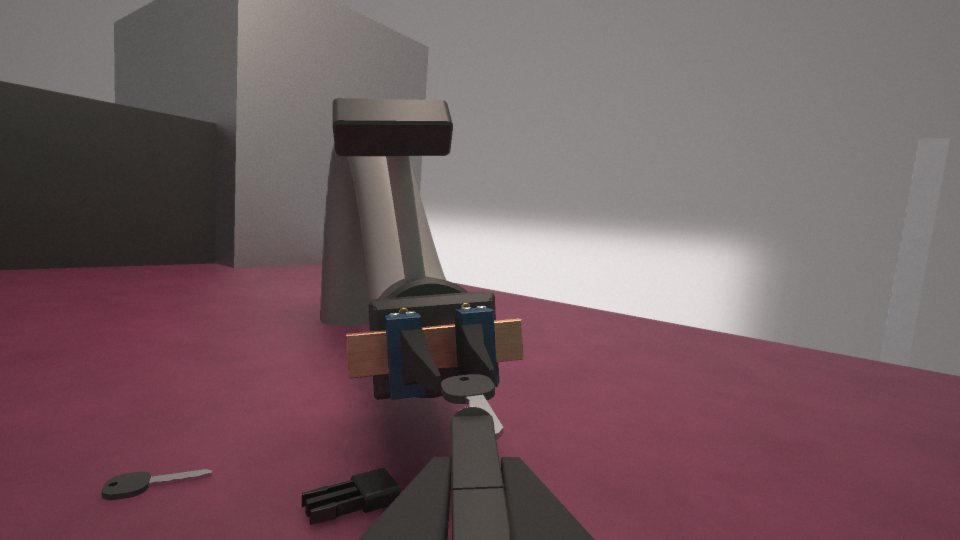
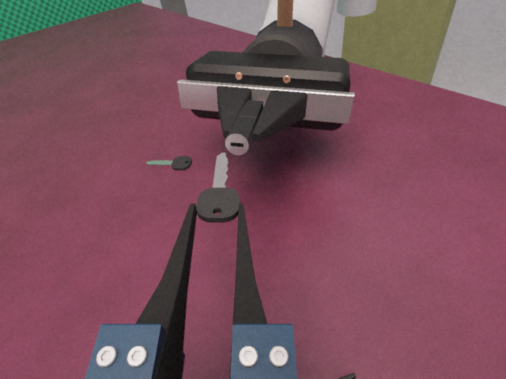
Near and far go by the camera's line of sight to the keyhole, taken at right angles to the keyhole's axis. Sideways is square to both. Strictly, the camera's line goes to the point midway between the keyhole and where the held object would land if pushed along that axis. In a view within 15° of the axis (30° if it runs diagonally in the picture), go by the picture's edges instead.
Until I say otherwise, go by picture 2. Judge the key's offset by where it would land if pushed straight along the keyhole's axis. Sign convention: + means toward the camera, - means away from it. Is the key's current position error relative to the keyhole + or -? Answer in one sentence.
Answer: The error is -.
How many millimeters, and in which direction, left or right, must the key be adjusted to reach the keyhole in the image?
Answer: 4.2 mm, right
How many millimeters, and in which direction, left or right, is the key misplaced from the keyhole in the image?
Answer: 4.2 mm, left
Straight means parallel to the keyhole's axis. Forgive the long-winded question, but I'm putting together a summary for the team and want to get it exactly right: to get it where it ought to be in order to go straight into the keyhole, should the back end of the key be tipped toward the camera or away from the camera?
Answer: Toward
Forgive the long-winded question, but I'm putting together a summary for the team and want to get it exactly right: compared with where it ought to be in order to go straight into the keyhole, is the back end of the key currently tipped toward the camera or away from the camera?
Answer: Away
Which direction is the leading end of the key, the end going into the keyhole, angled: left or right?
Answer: left
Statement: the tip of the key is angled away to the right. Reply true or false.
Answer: false
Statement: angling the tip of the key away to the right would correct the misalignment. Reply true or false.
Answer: true
